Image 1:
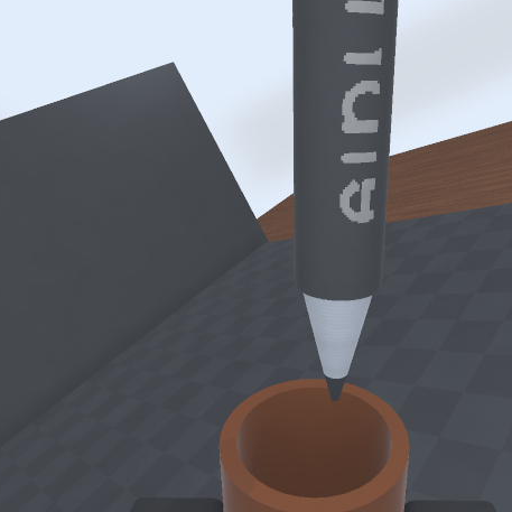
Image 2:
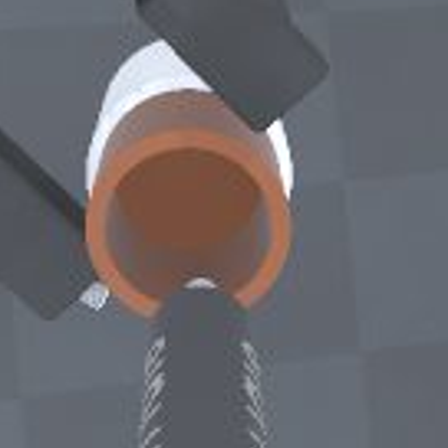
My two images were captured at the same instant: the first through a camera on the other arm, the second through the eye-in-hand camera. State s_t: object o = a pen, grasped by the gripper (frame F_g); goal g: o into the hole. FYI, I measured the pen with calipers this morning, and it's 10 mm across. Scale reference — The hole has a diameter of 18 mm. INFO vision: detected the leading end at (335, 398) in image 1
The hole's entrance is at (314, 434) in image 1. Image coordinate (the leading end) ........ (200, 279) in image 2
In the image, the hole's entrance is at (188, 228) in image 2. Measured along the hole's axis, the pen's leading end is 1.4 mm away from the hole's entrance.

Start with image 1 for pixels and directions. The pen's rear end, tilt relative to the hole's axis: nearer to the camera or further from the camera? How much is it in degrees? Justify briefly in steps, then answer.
Leading end at (335, 398)
30 mm back along its center line: (341, 158)
If it were straight, that would be at (341, 158)
The difference has a component of 0.0 px further from the camera
At about 1.45 px/mm, that's 0.0 / 1.45 = 0.0 mm
Its rear end leans asin(0.0 / 30) = 0° that way
Answer: 0°
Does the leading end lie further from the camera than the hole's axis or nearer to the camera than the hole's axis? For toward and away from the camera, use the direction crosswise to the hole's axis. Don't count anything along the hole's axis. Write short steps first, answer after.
Image 1: leading end at (335, 398), hole at (314, 434)
Image 2: leading end at (200, 279), hole at (188, 228)
Let g be the gap along the axis, d the offset away from image 1's camera, and s the offset to the right in image 1
s ≈ 2.4 mm
In image 1 it looks 4.1 mm out along the axis: 0.76 g + 0.65 d - 0.02 s = 4.1
In image 2 it looks 1.4 mm across the axis (right is positive): 0.68 d - 0.74 s = 1.4
Solving: g = 1.5 mm, d = 4.7 mm
Answer: Further
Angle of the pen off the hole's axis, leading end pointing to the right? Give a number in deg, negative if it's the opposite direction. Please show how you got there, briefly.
Leading end at (335, 398)
30 mm back along its center line: (341, 158)
If it were straight, that would be at (341, 158)
The difference has a component of 0.1 px to the right
At about 9.52 px/mm, that's 0.1 / 9.52 = 0.0 mm
Its rear end leans asin(0.0 / 30) = 0° that way
Answer: 0
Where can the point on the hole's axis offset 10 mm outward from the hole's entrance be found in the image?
(315, 360)
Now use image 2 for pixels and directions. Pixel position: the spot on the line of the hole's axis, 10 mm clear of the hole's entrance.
(187, 259)
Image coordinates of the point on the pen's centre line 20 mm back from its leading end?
(201, 351)
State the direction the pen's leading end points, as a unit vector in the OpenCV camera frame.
[0.02, -0.24, 0.97]
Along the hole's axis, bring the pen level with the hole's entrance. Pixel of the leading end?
(200, 274)
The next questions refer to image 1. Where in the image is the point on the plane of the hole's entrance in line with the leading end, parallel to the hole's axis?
(334, 408)
